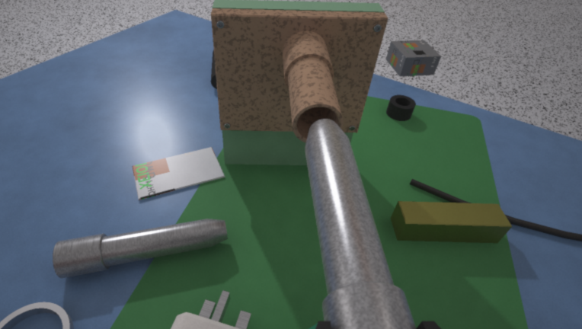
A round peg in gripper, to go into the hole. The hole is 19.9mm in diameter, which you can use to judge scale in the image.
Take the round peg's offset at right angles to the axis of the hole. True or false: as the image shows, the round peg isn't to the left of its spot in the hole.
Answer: True

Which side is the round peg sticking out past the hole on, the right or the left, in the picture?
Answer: right

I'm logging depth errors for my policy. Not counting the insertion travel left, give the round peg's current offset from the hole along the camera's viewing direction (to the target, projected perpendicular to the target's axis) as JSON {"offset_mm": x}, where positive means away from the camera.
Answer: {"offset_mm": -3.3}

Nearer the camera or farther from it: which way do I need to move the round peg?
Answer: Farther from it.

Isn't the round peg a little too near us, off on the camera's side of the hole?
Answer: Yes
